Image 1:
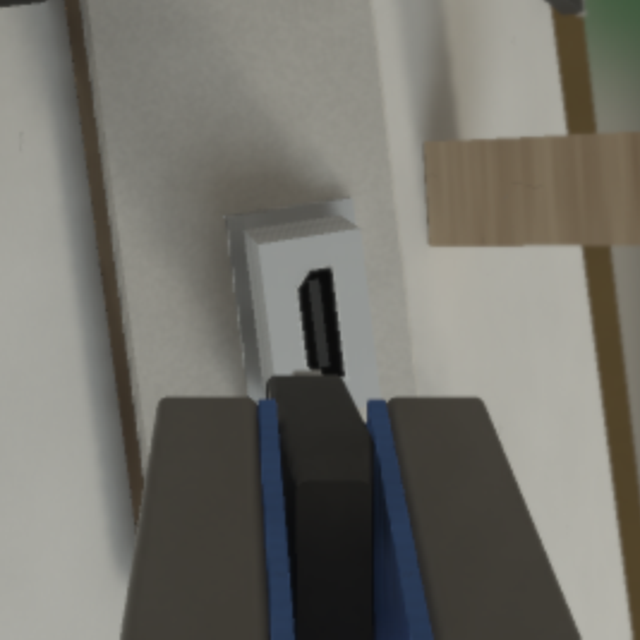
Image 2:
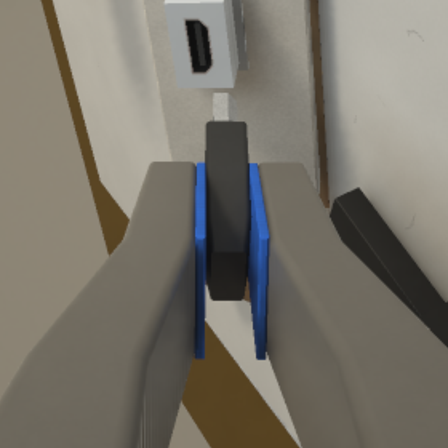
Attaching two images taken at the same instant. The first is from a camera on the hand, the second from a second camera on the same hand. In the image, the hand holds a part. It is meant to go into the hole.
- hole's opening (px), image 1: (320, 325)
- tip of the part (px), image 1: (298, 439)
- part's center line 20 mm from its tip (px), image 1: (314, 499)
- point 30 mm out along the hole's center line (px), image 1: (390, 398)
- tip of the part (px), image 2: (224, 119)
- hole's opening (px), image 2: (199, 46)
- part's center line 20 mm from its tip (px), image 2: (226, 197)
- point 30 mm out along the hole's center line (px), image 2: (175, 130)
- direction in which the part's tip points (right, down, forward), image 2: [0.00, -0.62, 0.78]
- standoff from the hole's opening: 29.8 mm
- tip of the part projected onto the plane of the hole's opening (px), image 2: (242, 36)
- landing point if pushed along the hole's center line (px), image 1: (244, 358)
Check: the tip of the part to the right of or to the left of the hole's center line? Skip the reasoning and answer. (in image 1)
left
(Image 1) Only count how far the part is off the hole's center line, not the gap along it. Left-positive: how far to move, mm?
-9.6 mm
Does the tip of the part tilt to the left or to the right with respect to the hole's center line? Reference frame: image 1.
right
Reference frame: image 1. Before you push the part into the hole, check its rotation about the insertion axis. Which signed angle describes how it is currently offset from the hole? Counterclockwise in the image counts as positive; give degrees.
-8°
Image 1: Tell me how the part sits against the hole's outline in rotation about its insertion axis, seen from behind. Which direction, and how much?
Clockwise, 8 degrees
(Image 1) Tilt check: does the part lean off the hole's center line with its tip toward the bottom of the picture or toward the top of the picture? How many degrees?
down, 5°
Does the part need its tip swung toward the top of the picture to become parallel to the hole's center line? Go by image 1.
yes
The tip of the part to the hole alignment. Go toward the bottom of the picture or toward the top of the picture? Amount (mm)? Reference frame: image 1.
up, 3.8 mm
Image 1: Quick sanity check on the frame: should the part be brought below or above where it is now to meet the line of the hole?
Above
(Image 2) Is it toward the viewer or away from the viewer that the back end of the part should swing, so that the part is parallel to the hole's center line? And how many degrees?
toward, 3°
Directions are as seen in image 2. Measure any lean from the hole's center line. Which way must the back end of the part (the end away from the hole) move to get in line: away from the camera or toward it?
Toward it
